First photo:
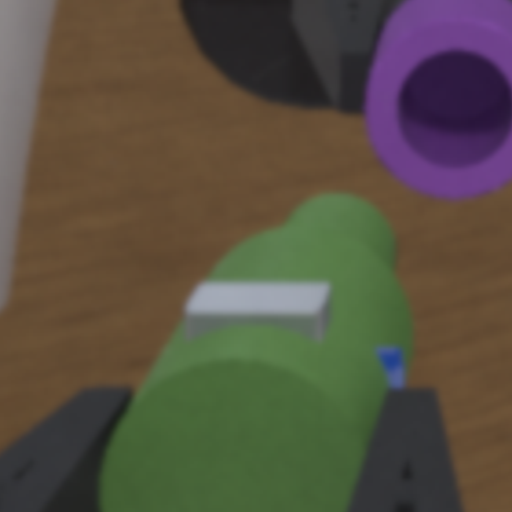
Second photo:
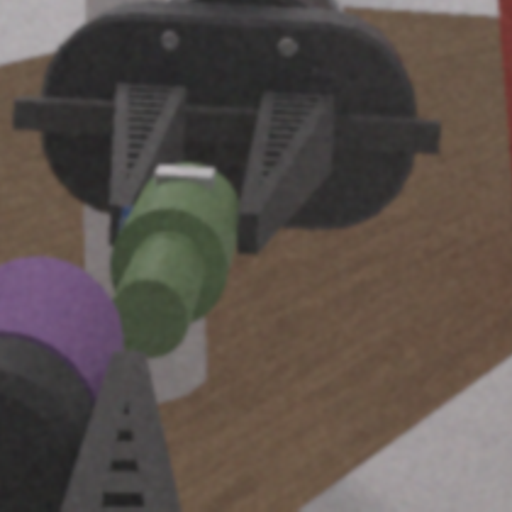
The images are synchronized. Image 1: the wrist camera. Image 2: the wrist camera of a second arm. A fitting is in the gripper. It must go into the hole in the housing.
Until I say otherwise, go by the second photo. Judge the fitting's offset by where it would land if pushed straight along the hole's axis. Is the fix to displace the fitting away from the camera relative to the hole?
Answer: No
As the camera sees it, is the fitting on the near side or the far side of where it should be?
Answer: the far side
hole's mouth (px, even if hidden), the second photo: (38, 341)
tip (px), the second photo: (148, 319)
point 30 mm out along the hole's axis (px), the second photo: (73, 259)
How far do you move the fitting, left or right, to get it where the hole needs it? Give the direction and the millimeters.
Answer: 14.7 mm left
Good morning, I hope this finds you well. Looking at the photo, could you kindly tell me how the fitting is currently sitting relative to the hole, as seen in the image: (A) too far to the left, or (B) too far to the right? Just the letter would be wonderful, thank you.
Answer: B
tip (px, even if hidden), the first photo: (337, 251)
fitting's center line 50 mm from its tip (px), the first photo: (242, 480)
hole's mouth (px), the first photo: (456, 108)
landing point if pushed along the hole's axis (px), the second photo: (130, 403)
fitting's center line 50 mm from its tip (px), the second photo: (187, 219)
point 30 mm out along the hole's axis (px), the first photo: (453, 184)
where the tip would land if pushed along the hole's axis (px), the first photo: (355, 174)
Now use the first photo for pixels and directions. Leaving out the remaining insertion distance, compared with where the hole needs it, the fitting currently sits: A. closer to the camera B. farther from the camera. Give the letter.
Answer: B
